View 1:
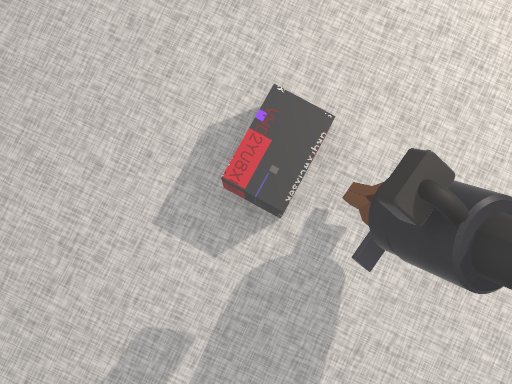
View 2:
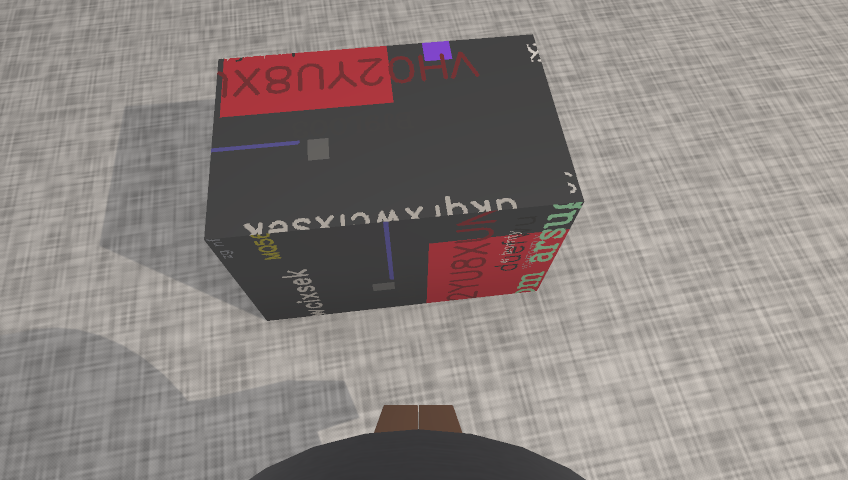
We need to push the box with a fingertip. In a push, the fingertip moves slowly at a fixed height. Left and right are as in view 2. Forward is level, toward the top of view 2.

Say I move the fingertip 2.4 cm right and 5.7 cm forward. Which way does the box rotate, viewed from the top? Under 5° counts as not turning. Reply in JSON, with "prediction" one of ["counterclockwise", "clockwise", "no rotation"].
{"prediction": "counterclockwise"}
